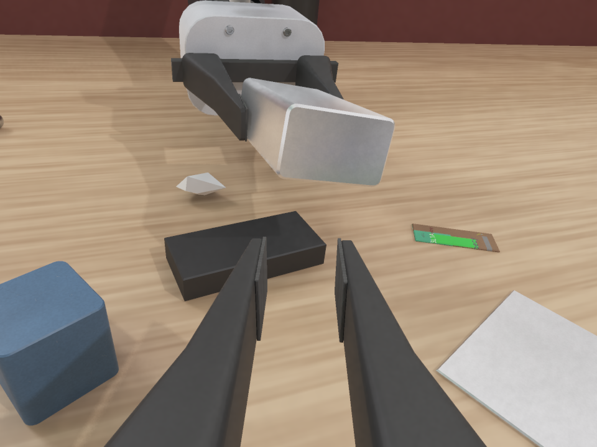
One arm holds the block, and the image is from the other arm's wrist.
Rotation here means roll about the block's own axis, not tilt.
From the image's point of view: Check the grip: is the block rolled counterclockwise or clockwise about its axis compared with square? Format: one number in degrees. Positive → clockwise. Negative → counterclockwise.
9
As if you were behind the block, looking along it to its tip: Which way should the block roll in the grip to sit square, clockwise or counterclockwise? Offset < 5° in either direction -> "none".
Clockwise
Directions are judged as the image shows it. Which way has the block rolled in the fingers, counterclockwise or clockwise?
Clockwise
